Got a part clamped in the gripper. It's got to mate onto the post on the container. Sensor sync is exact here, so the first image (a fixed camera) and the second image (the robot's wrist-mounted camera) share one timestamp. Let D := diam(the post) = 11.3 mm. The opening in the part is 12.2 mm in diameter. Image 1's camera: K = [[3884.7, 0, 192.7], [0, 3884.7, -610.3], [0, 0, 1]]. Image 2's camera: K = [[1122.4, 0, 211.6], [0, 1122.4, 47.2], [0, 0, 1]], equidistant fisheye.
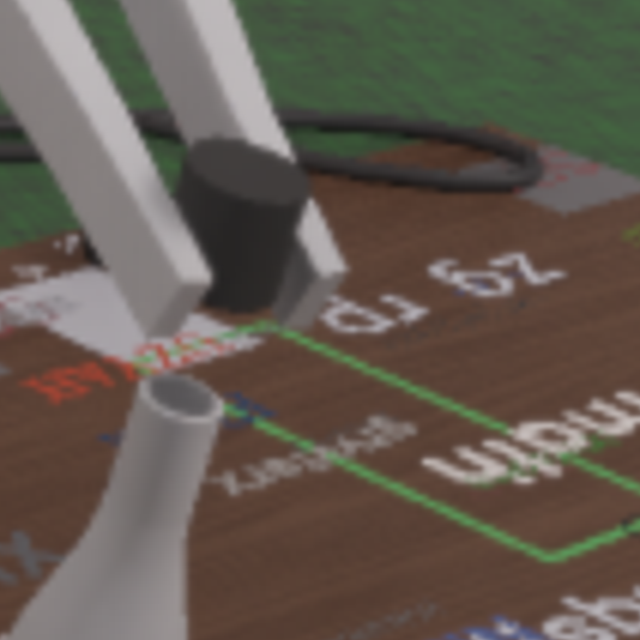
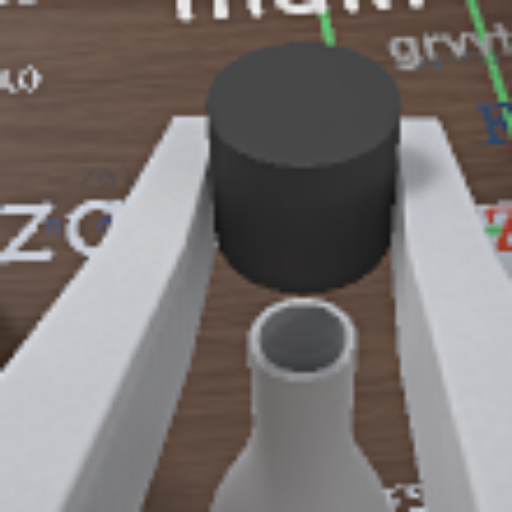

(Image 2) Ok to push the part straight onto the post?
Yes. It's lined up and straight, so push it straight on.
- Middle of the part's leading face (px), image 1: (215, 279)
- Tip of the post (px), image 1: (181, 396)
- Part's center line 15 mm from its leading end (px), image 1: (247, 175)
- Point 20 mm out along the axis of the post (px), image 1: (224, 259)
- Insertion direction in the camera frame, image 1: [-0.27, 0.93, 0.24]
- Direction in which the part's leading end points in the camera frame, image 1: [-0.27, 0.93, 0.24]
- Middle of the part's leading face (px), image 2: (303, 229)
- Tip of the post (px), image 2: (303, 337)
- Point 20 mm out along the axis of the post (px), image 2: (303, 202)
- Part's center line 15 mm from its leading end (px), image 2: (303, 106)
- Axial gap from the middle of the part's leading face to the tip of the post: 16.8 mm
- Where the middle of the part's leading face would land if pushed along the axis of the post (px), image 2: (303, 340)
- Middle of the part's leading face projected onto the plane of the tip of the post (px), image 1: (179, 394)
